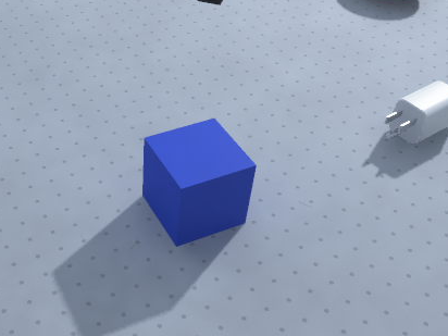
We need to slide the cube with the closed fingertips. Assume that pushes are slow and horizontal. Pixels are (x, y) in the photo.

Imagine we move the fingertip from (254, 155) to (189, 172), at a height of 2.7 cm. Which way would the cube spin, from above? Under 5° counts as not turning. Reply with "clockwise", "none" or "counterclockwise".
counterclockwise
